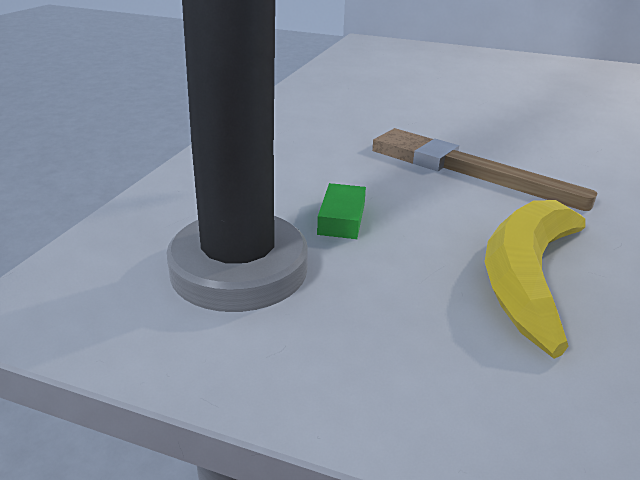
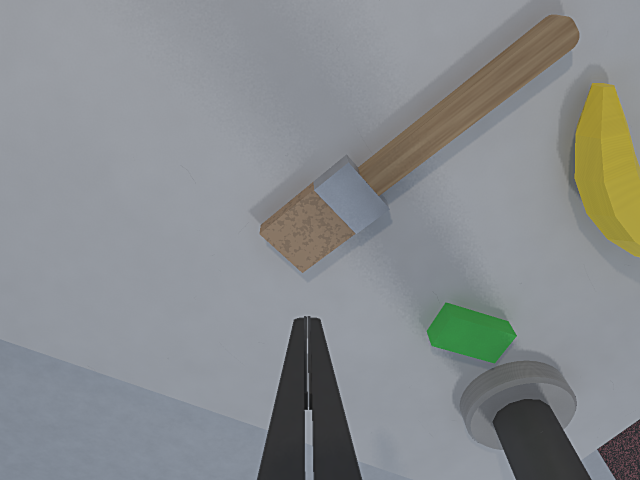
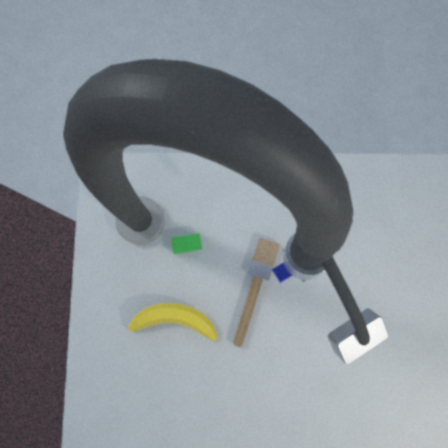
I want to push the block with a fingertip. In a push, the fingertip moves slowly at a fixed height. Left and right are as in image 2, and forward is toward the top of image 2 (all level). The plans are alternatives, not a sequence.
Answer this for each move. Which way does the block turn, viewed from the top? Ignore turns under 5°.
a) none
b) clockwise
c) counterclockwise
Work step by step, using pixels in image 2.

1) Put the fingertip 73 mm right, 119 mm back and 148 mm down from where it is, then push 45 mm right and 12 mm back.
Center of mass: [470, 333]
Path: [409, 309] to [469, 320]
Looking along the push, its line passes 10 mm left of the center of mass.
Pushing on the left turns it clockwise.
Answer: b

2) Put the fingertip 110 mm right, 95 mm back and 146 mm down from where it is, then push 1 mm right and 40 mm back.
Center of mass: [470, 333]
Path: [467, 281] to [460, 325]
Looking along the push, its line passes 9 mm right of the center of mass.
Pushing on the right turns it counterclockwise.
Answer: c
